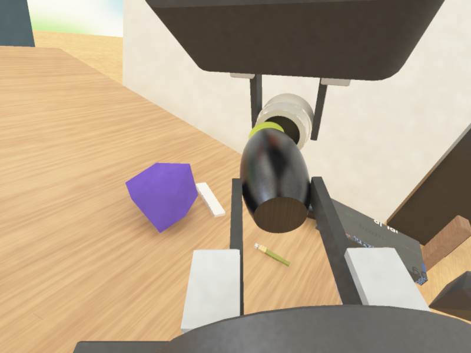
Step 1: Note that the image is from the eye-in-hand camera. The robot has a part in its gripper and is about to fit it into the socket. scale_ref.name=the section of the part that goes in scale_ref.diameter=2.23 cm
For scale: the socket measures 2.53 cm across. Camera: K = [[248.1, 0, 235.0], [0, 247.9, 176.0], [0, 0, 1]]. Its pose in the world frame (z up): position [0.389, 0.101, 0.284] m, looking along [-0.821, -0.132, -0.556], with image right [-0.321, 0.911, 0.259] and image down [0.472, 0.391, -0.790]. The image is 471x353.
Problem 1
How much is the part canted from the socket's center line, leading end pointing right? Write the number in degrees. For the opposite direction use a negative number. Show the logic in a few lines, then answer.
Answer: Leading end at (266, 137)
50 mm back along its center line: (276, 191)
If it were straight, that would be at (238, 187)
The difference has a component of 34.9 px right
At about 2.15 px/mm, that's 34.9 / 2.15 = 16.2 mm
Its tail end leans asin(16.2 / 50) = 19° that way, so its leading end points left
=> -19
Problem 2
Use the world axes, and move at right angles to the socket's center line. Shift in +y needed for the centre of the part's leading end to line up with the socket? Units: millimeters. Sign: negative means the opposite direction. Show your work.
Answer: Move right ≈ 6.3 mm, along [-0.02, 0.99, -0.11]
Move away from the camera ≈ -2.5 mm, along [-0.15, -0.11, -0.98]
y: 6.3 × 0.99 + -2.5 × -0.11 = 6.5 mm
=> +6.5
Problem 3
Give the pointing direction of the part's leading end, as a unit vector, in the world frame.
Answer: [-0.94, -0.33, 0.06]
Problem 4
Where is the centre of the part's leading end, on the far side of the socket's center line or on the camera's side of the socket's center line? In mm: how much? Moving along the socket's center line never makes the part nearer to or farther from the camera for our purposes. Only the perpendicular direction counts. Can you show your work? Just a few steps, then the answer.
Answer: Leading end at (266, 137), socket at (279, 134)
Gap along the axis ≈ 5.7 mm
Pushed straight in, it lands at (268, 133)
Its miss has a component of 3.5 px away from the camera
Scale that way ≈ 1.4 px/mm
Offset = 3.5 / 1.4 = 2.5 mm
=> far side, 2.5 mm
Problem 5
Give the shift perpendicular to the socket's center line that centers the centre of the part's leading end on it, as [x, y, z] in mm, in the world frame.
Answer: [0.3, 6.5, 1.8]
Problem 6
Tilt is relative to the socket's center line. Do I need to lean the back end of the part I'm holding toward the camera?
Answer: No.
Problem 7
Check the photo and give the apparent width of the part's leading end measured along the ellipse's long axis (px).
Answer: 34 px
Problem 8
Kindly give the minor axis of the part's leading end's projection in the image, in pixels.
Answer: 30 px
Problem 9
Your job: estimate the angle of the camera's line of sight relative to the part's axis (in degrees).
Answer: 30°
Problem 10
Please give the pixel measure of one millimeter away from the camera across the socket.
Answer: 1.4
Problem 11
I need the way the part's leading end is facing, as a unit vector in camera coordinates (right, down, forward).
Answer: [0.01, -0.62, 0.79]
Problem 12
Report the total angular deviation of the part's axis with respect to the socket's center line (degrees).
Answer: 20°
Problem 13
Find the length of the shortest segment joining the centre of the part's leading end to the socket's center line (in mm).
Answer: 6.8 mm
